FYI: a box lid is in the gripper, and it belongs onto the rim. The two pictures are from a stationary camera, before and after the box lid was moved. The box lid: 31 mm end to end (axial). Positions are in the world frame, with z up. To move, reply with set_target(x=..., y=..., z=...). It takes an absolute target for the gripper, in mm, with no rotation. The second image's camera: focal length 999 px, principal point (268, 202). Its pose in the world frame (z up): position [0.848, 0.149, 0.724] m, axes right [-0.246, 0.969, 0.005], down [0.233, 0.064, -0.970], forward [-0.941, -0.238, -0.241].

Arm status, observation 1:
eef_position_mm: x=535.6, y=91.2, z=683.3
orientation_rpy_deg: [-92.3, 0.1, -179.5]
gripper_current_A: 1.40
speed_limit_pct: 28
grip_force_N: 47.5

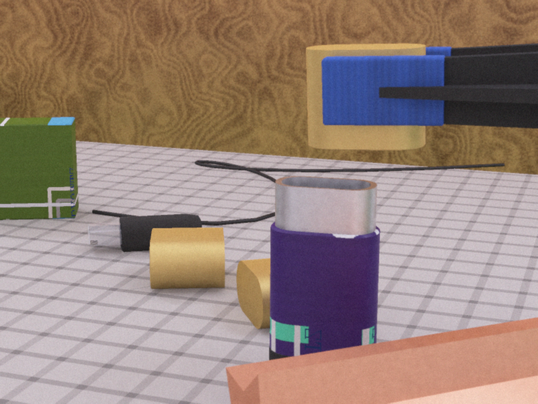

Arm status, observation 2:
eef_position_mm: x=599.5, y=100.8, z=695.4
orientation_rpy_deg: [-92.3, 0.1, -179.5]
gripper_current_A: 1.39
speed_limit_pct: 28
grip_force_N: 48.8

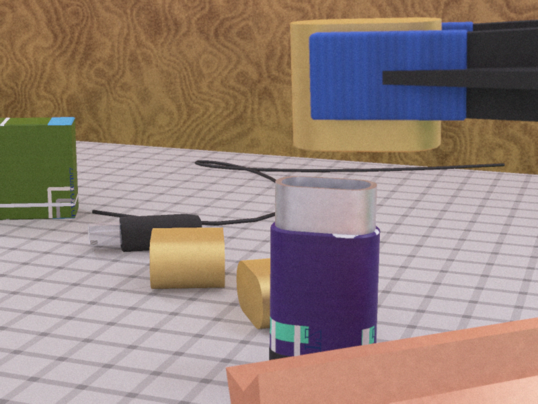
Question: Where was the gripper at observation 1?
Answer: x=535.6, y=91.2, z=683.3
